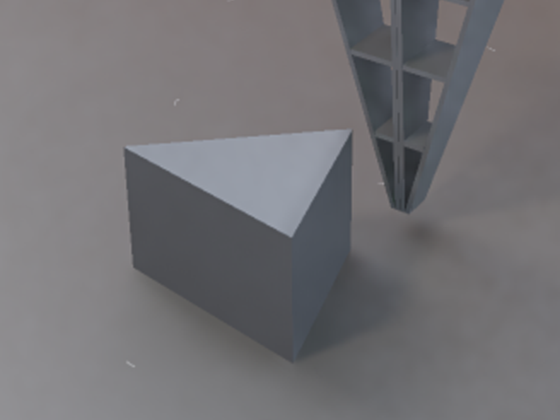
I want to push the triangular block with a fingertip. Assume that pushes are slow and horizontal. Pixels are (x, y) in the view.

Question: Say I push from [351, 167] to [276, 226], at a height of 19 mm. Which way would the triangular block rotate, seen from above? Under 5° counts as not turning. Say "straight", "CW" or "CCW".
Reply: CW
